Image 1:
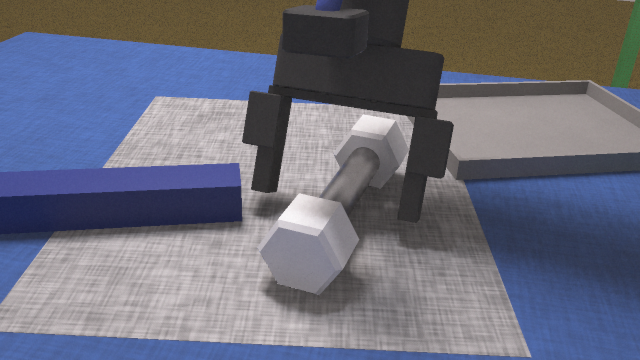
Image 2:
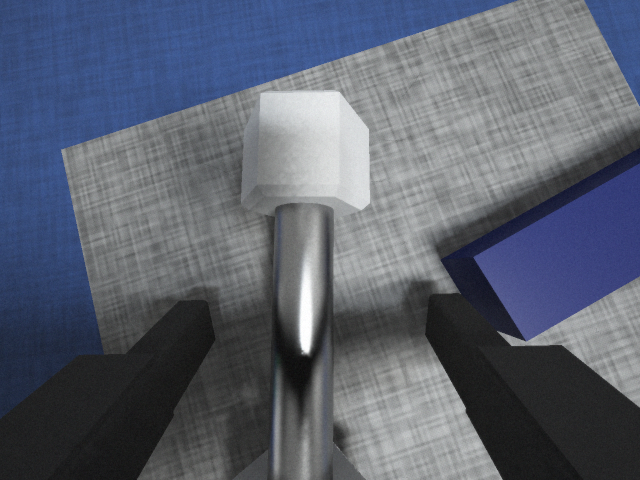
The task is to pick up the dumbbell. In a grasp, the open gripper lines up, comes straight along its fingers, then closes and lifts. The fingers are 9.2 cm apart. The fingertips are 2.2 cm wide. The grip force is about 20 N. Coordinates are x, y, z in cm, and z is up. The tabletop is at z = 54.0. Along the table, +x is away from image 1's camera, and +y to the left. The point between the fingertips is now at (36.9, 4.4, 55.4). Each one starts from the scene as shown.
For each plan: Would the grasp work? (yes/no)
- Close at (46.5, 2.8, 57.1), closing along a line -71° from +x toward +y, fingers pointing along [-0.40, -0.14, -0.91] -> no
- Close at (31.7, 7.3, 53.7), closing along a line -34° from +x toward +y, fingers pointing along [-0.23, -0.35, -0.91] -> no
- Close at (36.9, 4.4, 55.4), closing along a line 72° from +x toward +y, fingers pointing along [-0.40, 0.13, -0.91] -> yes
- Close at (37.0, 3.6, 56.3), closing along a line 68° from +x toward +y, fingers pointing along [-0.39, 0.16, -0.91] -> yes
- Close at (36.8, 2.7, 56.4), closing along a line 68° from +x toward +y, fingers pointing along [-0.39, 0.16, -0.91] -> yes
